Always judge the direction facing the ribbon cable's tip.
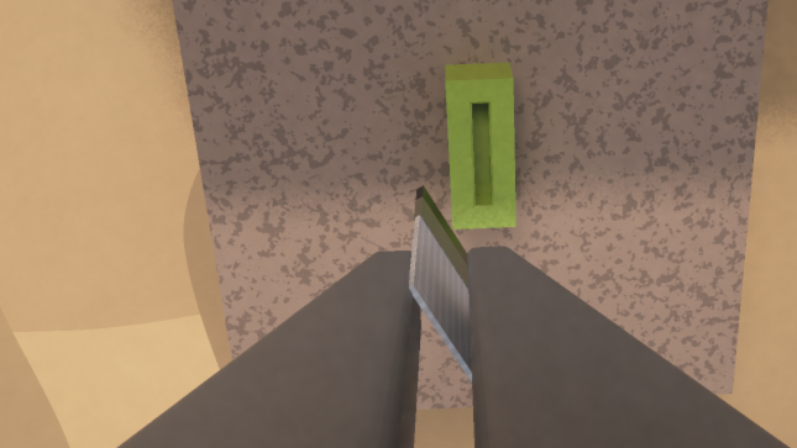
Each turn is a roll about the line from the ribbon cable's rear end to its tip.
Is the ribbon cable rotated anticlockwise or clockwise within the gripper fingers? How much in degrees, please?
clockwise, 28.1°
